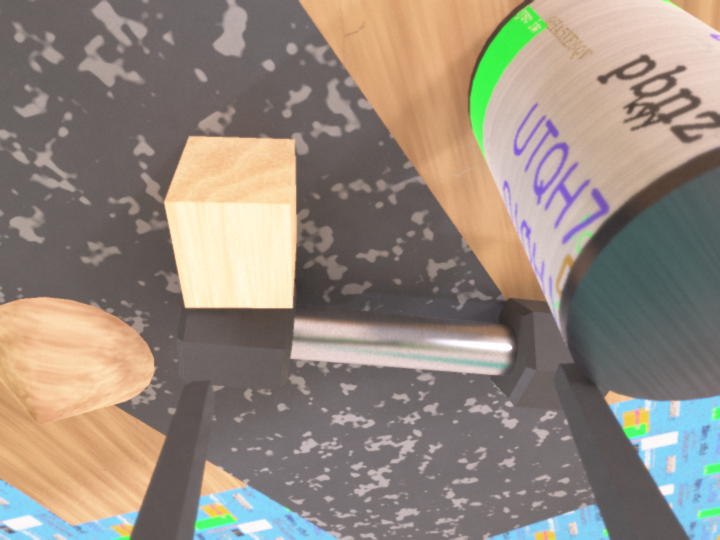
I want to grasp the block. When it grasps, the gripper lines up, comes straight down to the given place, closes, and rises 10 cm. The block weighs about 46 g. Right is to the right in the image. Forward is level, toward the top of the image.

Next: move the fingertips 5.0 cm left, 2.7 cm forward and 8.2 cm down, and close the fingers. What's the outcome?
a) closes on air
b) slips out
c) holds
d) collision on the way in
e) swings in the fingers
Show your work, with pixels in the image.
Open fingertips: [85, 145] and [354, 136]
Their height above the table: 1.9 cm
Way in: clear.
Between the pads: nothing. They close 0.3 cm to the side of it.
Answer: a
